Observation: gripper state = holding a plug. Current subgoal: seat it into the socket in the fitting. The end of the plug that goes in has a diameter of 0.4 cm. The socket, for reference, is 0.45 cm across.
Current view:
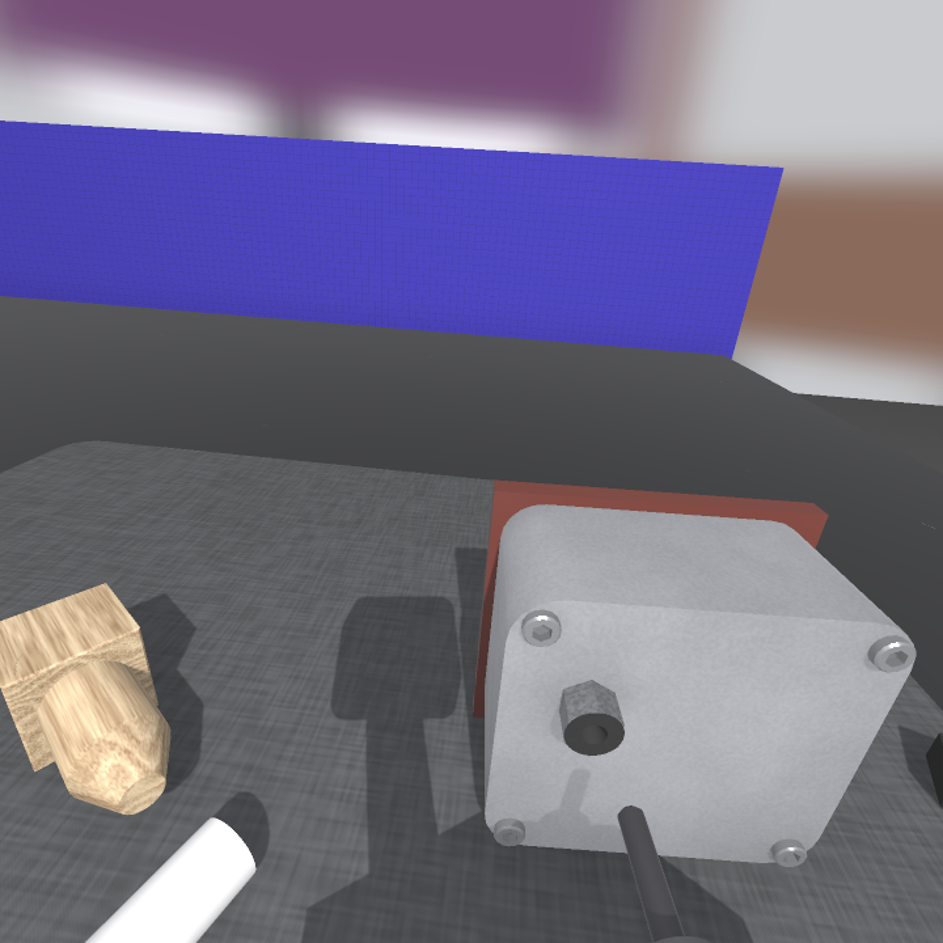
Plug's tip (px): (629, 811)
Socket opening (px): (594, 734)
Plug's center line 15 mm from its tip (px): (666, 931)
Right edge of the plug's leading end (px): (638, 810)
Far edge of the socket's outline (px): (596, 743)
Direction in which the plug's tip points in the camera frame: [-0.02, -0.39, 0.92]
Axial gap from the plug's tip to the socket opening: 11 mm
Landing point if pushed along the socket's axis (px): (613, 747)
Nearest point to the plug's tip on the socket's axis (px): (608, 798)
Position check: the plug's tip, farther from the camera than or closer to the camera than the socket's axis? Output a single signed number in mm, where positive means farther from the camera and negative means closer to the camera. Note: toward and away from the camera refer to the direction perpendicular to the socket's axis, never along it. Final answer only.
4
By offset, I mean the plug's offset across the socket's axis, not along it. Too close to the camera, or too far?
Too far.
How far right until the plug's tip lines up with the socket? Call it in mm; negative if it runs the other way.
-3
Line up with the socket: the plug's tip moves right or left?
Left
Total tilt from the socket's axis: 3°
